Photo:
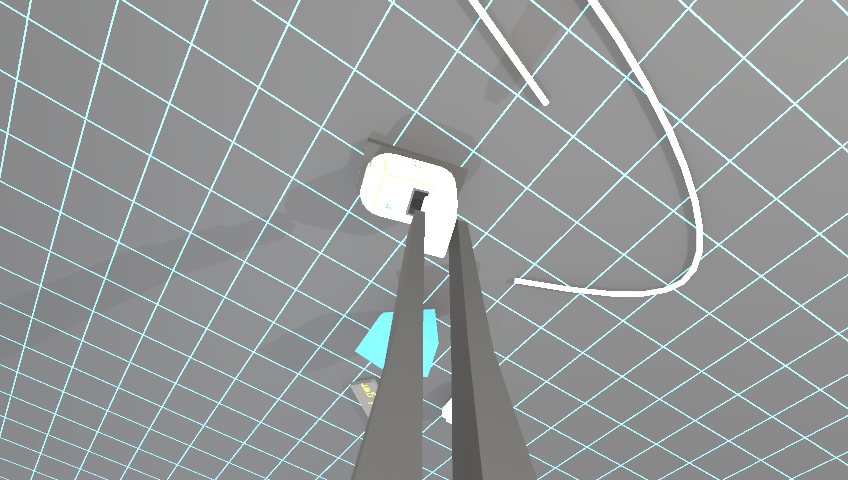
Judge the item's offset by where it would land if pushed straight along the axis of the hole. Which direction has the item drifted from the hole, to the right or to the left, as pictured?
It has drifted to the right.
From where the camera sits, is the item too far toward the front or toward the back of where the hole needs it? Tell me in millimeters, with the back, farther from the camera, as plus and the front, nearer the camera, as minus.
-11.1 mm
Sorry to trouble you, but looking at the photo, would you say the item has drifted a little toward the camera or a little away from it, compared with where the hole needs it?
toward
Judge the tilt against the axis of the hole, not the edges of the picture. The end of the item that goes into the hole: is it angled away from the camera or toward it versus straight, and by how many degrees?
Away from the camera, 12°
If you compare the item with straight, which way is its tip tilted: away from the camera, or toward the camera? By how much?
Away from the camera, 12 degrees
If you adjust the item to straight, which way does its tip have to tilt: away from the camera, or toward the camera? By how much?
Toward the camera, 12 degrees
